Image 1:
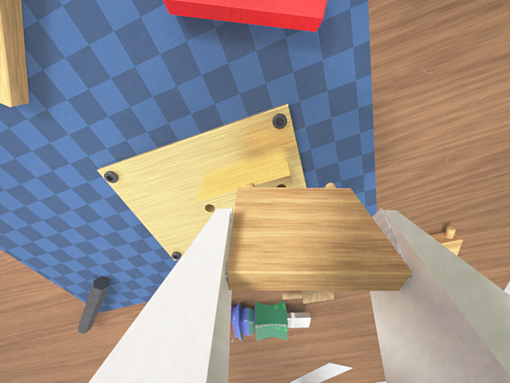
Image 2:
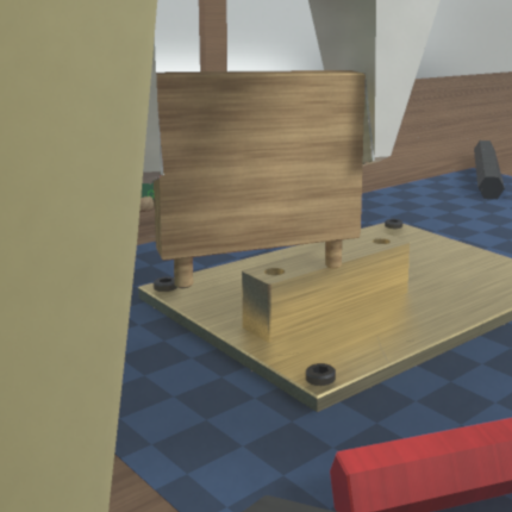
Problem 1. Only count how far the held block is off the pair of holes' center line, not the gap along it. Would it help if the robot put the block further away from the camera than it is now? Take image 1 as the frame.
Yes
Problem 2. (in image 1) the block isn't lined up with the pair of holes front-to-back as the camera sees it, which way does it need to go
back, away from the camera
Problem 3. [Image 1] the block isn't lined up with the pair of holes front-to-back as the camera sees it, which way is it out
forward, toward the camera
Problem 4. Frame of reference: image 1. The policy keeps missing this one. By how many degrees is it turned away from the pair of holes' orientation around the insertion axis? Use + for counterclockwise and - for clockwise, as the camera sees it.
-19°
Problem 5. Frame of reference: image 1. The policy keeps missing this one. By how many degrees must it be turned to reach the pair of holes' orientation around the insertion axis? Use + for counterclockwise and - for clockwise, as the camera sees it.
19°
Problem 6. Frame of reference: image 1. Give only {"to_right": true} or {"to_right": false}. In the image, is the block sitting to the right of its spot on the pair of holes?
{"to_right": true}
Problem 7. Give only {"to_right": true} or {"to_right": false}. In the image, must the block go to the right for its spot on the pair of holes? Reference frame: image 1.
{"to_right": false}
